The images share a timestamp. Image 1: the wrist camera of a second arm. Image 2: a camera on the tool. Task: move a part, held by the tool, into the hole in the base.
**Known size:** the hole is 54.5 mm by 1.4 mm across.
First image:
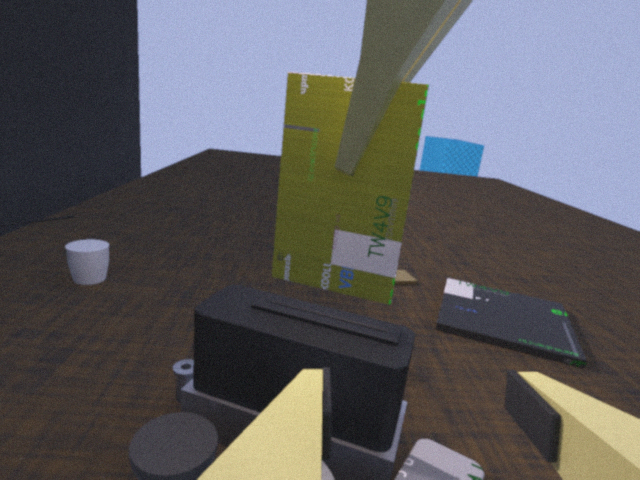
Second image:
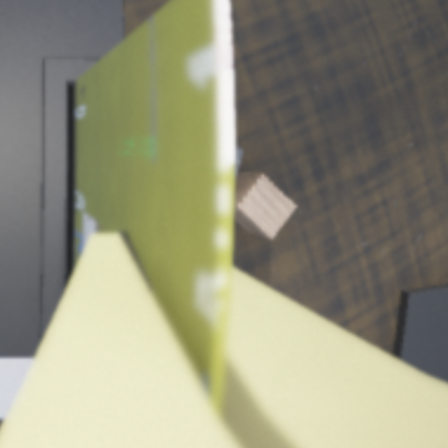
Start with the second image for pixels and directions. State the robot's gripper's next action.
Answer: It's lined up and straight, so guide it straight in.
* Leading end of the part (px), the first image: (328, 290)
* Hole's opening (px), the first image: (325, 315)
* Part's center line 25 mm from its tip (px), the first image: (335, 234)
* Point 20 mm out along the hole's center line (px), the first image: (330, 273)
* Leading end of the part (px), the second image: (78, 207)
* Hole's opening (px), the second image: (71, 201)
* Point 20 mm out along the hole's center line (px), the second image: (83, 211)
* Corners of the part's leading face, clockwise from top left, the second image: (76, 86), (80, 86), (77, 324), (73, 324)
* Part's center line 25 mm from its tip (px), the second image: (96, 223)
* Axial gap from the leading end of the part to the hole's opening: 12.2 mm
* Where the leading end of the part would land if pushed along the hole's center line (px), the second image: (71, 201)
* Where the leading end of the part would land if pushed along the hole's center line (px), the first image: (325, 315)
